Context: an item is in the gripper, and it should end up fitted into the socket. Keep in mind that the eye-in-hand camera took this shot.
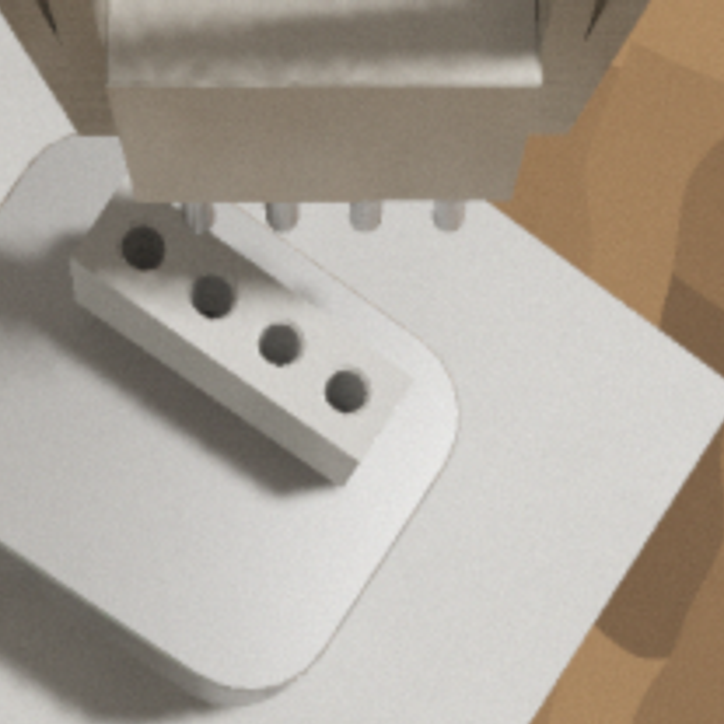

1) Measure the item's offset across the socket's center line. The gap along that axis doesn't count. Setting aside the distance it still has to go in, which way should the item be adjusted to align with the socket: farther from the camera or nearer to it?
Nearer
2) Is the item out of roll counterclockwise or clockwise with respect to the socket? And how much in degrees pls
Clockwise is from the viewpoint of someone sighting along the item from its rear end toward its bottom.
33° counterclockwise
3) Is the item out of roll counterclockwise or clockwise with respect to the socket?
counterclockwise
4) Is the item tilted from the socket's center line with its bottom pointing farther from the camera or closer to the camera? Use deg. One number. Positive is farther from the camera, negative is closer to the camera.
-3
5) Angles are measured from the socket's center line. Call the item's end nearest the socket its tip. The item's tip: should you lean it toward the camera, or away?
away
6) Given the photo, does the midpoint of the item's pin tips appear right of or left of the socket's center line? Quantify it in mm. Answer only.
4.7 mm right
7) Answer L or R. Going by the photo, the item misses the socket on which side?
R
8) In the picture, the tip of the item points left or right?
right
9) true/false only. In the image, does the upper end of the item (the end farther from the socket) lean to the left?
true
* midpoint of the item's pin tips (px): (323, 217)
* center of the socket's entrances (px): (246, 319)
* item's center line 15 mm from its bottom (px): (323, 123)
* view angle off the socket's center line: 21°
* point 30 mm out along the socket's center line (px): (276, 176)
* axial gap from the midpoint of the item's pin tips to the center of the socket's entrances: 4.8 mm
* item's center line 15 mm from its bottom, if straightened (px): (347, 139)
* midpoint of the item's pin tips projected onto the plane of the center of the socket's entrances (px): (317, 238)
